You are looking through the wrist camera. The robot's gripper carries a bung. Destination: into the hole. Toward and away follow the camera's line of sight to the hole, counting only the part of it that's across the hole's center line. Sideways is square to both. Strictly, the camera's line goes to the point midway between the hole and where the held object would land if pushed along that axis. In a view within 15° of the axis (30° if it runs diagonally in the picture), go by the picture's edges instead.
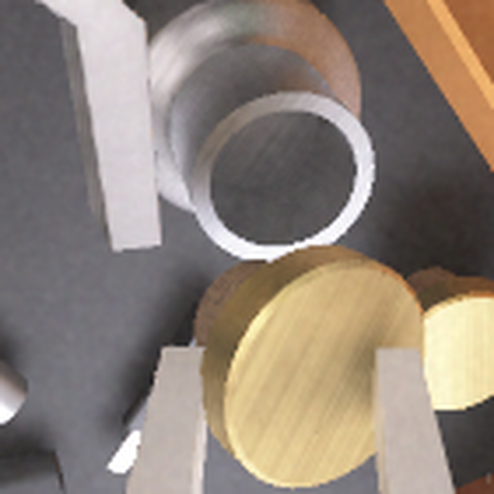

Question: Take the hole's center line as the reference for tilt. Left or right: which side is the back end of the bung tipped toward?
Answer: Right
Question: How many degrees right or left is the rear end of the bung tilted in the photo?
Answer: 20.0° right.
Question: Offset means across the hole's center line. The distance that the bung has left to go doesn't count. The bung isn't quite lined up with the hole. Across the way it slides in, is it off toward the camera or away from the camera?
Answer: away
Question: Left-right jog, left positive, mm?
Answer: -17 mm
